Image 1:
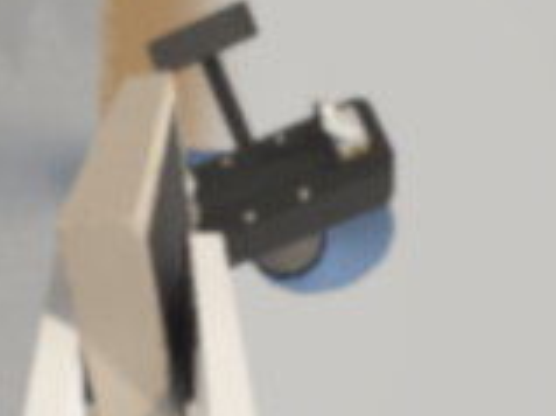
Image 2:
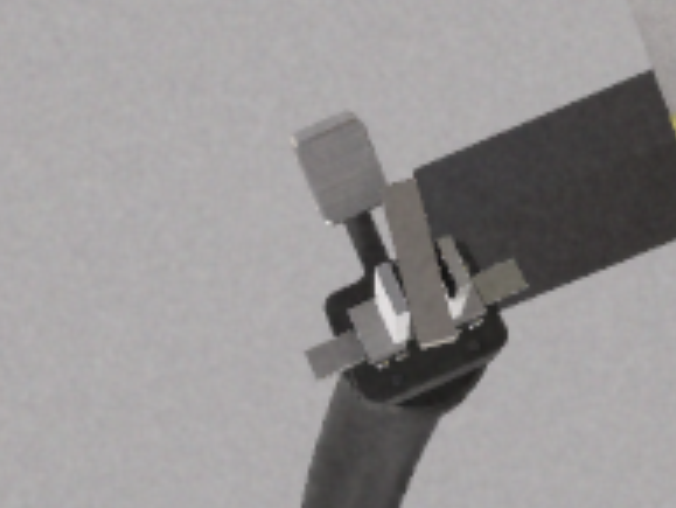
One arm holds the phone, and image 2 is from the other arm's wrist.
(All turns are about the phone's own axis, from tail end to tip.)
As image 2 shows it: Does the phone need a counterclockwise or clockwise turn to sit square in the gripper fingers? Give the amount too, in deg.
10° counterclockwise

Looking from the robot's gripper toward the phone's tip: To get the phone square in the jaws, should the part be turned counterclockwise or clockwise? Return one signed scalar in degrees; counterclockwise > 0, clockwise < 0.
-10

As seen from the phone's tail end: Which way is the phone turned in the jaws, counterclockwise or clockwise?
Counterclockwise

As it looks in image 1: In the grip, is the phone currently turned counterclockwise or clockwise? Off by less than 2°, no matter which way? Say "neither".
Counterclockwise

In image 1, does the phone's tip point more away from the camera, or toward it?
Away
